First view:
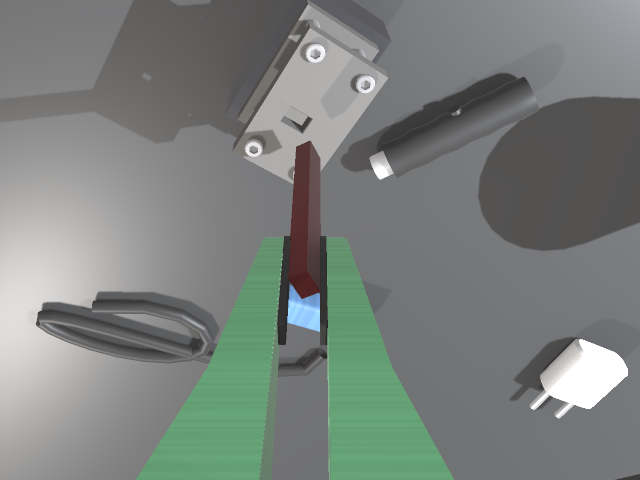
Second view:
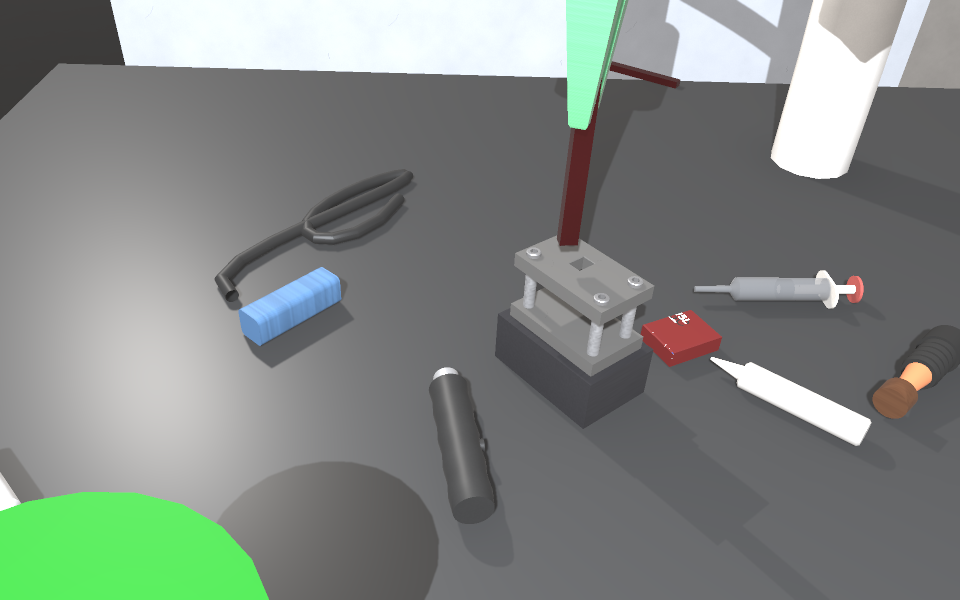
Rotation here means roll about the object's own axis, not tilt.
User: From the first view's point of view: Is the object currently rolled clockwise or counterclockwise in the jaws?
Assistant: counterclockwise
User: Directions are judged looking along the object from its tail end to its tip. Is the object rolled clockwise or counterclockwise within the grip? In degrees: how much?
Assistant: counterclockwise, 26°
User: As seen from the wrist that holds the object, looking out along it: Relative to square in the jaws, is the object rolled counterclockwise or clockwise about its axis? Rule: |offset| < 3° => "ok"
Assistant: counterclockwise
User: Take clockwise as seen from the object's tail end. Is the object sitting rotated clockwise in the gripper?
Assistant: no
